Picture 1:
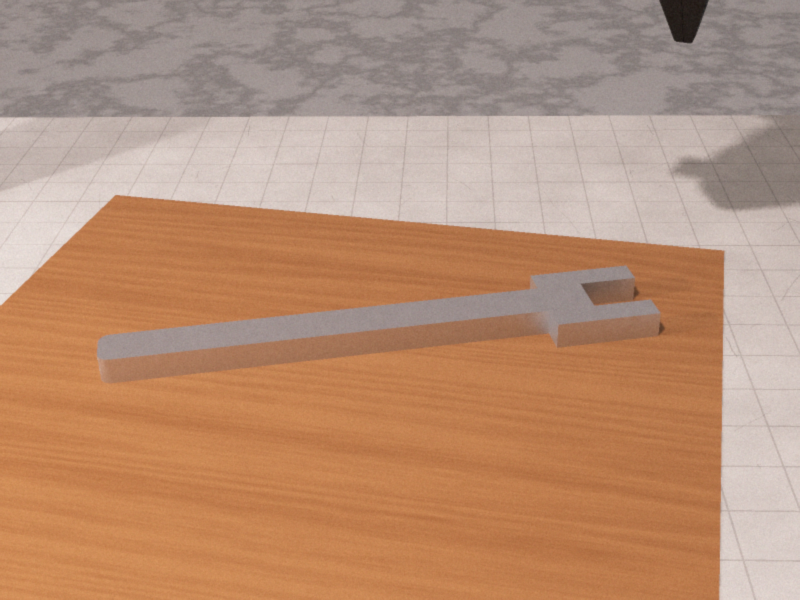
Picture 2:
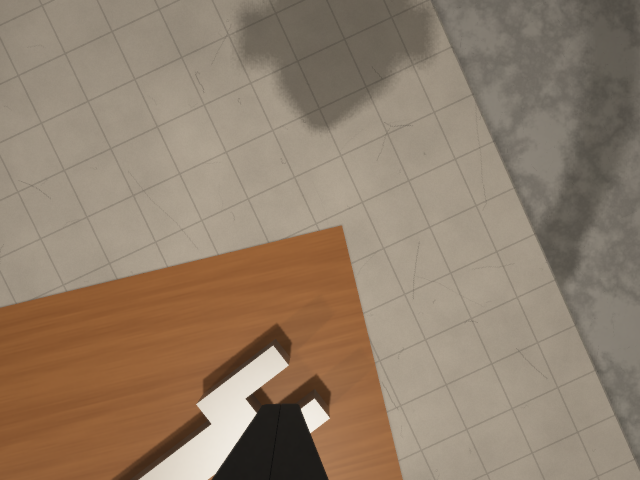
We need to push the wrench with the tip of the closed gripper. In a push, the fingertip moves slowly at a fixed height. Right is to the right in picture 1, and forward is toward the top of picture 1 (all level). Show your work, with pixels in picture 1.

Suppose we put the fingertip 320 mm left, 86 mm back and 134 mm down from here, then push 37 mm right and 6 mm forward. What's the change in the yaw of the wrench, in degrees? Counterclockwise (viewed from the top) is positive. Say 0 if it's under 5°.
Center of mass: (404, 326)
Path: (66, 358) to (140, 351)
Looking along the push, its line passes 2 mm left of the center of mass.
That leaves almost no lever to turn it.
Answer: 0
